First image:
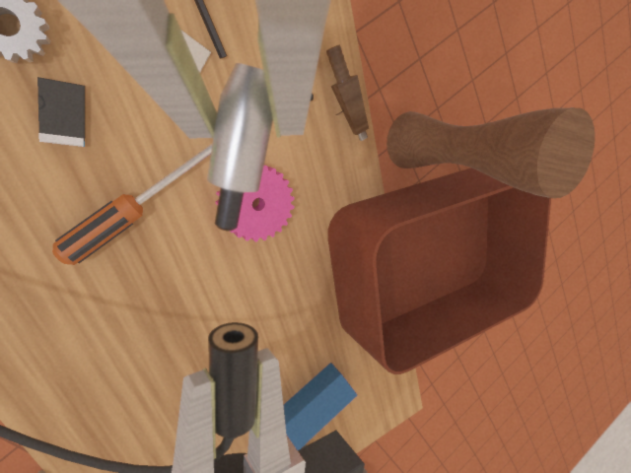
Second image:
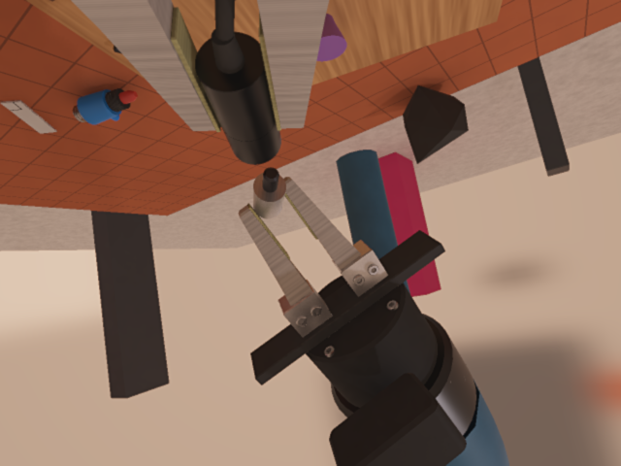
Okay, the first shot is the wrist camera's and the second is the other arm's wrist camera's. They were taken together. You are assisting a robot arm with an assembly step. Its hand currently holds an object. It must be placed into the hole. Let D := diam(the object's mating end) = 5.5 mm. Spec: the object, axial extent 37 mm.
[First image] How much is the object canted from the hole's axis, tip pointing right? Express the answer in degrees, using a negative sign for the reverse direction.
-9

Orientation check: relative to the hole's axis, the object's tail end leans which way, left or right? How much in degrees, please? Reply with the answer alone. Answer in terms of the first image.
9 deg right

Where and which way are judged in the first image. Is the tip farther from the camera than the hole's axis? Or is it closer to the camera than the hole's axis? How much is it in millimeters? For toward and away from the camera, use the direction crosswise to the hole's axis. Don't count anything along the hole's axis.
3.7 mm farther

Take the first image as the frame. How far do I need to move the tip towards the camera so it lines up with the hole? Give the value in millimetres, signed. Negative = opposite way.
3.7

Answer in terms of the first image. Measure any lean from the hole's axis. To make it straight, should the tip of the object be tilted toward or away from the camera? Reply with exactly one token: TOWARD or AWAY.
AWAY

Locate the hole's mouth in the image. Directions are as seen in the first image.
[233, 336]

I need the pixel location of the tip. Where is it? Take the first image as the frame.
[225, 228]

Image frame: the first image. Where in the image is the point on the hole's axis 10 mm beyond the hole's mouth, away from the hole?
[233, 304]

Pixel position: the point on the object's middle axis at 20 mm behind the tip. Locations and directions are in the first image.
[240, 146]

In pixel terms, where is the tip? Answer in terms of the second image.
[271, 173]

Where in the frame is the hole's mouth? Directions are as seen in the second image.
[256, 141]

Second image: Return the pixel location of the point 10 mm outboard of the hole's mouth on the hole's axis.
[261, 158]

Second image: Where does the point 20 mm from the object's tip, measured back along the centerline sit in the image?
[268, 196]

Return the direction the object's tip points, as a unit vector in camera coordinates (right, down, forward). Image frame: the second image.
[0.15, -0.27, -0.95]

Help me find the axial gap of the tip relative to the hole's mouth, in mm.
29.5

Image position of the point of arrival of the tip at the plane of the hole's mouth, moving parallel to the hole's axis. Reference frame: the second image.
[257, 127]

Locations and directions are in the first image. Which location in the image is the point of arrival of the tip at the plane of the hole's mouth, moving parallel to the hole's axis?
[225, 328]

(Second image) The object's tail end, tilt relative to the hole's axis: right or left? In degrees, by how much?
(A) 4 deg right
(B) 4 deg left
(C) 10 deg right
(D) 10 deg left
D
